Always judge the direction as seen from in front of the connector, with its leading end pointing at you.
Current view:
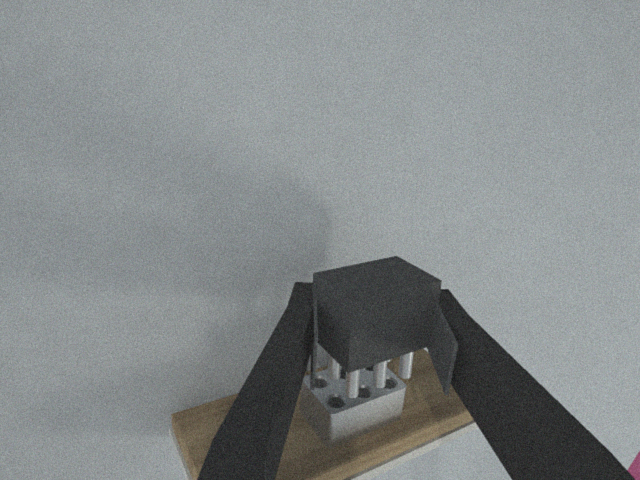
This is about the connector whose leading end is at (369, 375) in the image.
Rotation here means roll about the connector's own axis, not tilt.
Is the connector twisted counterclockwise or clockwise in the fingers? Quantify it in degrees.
Clockwise, 29°
